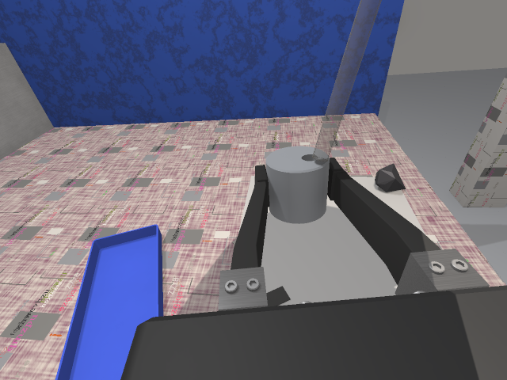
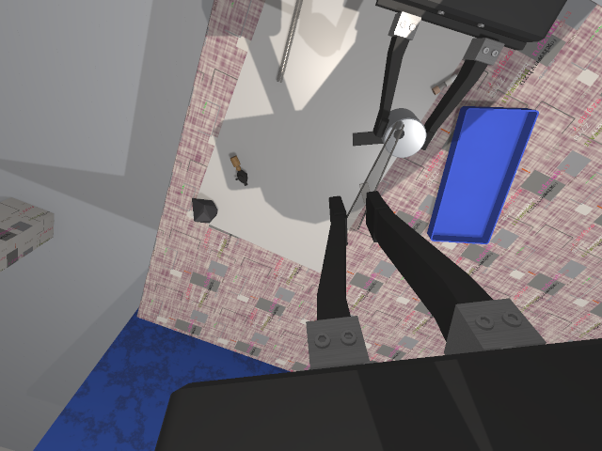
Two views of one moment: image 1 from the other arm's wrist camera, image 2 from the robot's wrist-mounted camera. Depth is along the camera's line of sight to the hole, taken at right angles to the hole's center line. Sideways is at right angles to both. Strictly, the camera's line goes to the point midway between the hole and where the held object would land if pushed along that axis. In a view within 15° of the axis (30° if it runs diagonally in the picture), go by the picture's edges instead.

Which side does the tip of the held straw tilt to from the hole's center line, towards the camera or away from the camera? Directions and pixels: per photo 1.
towards

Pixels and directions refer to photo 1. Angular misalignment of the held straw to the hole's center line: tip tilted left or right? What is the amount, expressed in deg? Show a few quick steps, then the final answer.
Tip at [319, 159]
50 mm back along its center line: [349, 66]
If it were straight, that would be at [324, 64]
The difference has a component of 27.2 px right
At about 2.13 px/mm, that's 27.2 / 2.13 = 12.8 mm
Its rear end leans asin(12.8 / 50) = 15° that way, so its tip points left
Answer: left, 15°

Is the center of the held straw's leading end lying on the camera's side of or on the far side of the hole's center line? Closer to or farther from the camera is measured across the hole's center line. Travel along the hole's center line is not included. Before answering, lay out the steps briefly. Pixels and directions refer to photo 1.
Photo 1: tip at [319, 159], hole at [309, 157]
Photo 2: tip at [399, 126], hole at [399, 134]
Let g be the gap along the axis, d the offset away from photo 1's camera, and s the offset to the right in photo 1
s ≈ 5.9 mm
In photo 1 it looks -0.8 mm out along the axis: 0.91 g + 0.41 d - 0.01 s = -0.8
In photo 2 it looks 3.6 mm across the axis (right is positive): -0.92 d - 0.39 s = 3.6
Solving: g = 2.1 mm, d = -6.4 mm
Answer: camera's side
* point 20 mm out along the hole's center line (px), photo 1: [310, 125]
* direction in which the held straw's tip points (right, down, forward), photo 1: [-0.19, 0.90, 0.39]
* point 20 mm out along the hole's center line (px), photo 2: [403, 141]
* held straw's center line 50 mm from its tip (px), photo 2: [389, 145]
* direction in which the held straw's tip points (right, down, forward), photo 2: [0.41, -0.55, 0.73]
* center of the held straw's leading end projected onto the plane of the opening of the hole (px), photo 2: [398, 125]
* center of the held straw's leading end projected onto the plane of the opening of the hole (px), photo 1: [319, 162]

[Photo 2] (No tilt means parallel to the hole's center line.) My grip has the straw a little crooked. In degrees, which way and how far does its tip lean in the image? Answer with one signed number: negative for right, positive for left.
-16°

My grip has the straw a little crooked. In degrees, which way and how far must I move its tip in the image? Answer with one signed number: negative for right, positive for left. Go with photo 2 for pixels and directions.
16°
